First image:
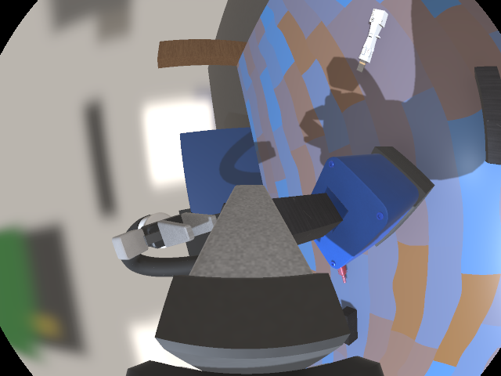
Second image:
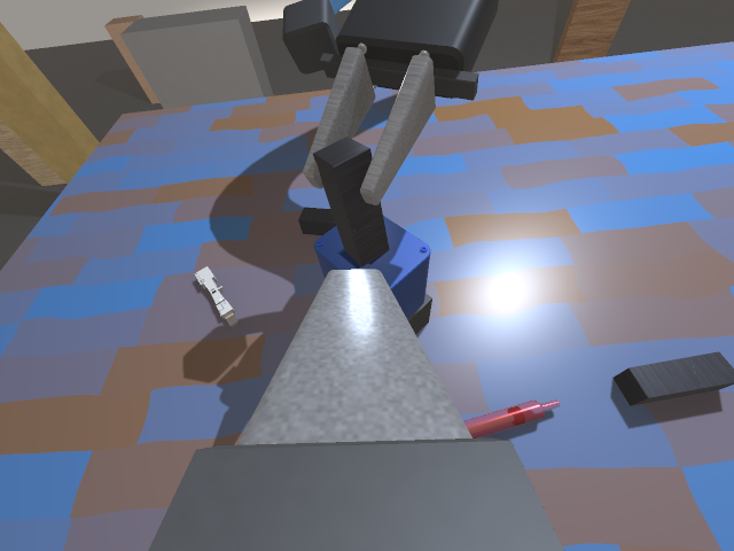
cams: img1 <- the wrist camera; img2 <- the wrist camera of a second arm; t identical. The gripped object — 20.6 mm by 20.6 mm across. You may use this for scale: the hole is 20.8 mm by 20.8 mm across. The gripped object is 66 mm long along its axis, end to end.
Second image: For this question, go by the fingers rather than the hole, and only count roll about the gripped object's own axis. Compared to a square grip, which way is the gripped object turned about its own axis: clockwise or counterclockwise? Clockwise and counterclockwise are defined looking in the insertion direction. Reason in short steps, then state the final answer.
Across its tip, its midline runs from [353, 258] to [379, 242]
Square in the fingers, that would run from [358, 261] to [374, 239]
So it's rolled about 27° clockwise
Answer: clockwise
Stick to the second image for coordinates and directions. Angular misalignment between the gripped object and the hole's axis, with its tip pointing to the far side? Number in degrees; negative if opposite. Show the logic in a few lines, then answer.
Tip at [366, 250]
50 mm back along its center line: [348, 180]
If it were straight, that would be at [358, 185]
The difference has a component of 7.3 px to the far side
At about 1.25 px/mm, that's 7.3 / 1.25 = 5.8 mm
Its tail end leans asin(5.8 / 50) = 7° that way, so its tip points to the near side
Answer: -7
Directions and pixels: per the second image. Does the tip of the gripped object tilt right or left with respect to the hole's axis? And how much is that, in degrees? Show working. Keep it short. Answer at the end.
Tip at [366, 250]
50 mm back along its center line: [348, 180]
If it were straight, that would be at [358, 185]
The difference has a component of 9.3 px left
At about 1.99 px/mm, that's 9.3 / 1.99 = 4.7 mm
Its tail end leans asin(4.7 / 50) = 5° that way, so its tip points right
Answer: 5° right
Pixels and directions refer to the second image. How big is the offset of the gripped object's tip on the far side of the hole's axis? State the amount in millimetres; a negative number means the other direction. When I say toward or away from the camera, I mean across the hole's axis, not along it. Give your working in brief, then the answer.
The second image: tip at [366, 250], hole at [362, 252]
The first image: tip at [325, 215], hole at [329, 209]
Let g be the gap along the axis, d the offset away from the second image's camera, and s the offset to the right in the second image
s ≈ 2.9 mm
In the second image it looks 0.7 mm out along the axis: 0.65 g + 0.76 d - 0.01 s = 0.7
In the first image it looks 3.6 mm out along the axis: 0.73 g - 0.68 d + 0.1 s = 3.6
Solving: g = 3.0 mm, d = -1.6 mm
Answer: -1.6
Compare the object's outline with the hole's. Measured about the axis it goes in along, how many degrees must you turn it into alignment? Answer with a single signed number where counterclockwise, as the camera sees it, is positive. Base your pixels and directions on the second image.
+8 degrees
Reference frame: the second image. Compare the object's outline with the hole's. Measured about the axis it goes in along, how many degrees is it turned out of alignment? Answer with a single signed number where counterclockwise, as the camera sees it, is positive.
-8 degrees
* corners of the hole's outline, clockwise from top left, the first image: [326, 186], [346, 211], [331, 231], [314, 208]
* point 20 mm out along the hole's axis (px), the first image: [305, 217]
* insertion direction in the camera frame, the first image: [0.91, -0.17, 0.38]
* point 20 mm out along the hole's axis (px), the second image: [359, 230]
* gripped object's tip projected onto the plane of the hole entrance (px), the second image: [367, 253]
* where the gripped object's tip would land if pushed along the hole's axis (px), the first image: [328, 214]
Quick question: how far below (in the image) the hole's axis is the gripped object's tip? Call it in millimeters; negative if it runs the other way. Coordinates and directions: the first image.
2.5
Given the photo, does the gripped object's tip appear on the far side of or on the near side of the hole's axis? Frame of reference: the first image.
far side
